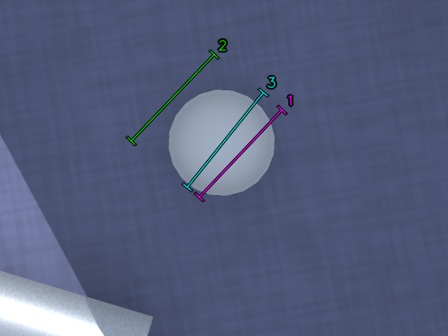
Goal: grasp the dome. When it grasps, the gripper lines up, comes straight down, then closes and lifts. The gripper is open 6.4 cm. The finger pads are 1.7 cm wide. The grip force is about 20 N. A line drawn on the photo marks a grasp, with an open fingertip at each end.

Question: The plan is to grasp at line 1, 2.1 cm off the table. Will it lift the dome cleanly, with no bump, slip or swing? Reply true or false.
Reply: false
